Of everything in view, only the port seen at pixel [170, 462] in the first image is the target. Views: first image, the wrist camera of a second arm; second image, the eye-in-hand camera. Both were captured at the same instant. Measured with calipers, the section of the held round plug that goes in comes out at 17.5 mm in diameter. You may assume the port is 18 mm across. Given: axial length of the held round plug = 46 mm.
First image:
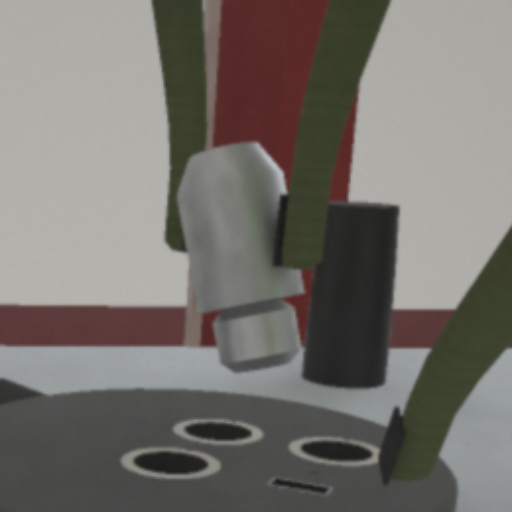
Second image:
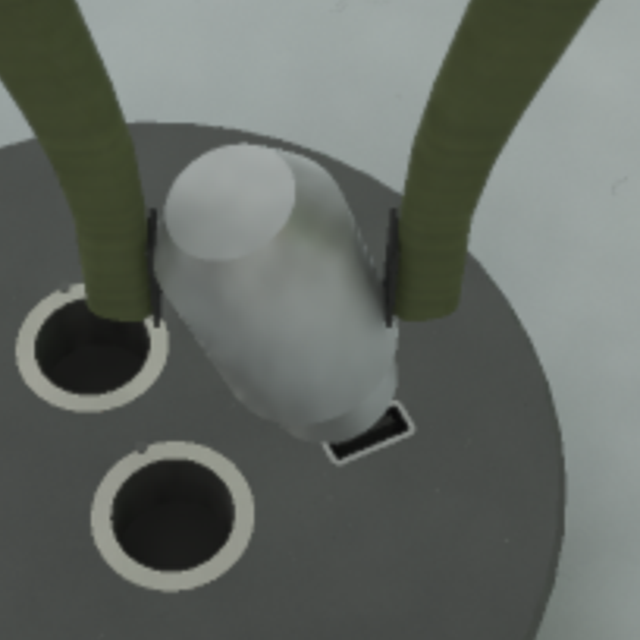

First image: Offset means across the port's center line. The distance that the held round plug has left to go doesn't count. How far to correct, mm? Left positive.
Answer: 19.1 mm
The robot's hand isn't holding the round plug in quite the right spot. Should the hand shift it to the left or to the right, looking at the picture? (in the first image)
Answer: It should shift it to the left.
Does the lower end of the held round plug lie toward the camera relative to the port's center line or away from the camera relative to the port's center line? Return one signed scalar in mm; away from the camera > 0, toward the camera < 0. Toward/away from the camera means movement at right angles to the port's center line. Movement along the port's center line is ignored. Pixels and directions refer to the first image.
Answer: -12.7
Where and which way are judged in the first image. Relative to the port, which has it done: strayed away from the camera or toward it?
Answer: toward
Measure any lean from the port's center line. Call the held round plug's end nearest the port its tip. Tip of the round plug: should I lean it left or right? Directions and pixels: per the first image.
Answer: Left.
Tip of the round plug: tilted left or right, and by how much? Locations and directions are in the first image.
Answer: Right by 14°
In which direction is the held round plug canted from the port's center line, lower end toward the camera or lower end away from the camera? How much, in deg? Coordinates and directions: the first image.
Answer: Toward, 10 deg
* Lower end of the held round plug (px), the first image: (262, 367)
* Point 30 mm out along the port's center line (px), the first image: (177, 337)
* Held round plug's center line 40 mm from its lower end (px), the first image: (229, 182)
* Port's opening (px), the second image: (172, 514)
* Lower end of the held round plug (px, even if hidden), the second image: (336, 390)
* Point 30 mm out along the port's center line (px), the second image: (163, 409)
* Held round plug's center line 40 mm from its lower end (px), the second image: (246, 232)
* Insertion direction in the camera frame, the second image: [-0.01, 0.58, 0.81]
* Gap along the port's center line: 26.9 mm
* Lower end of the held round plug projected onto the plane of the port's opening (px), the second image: (328, 485)
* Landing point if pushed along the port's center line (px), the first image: (253, 485)
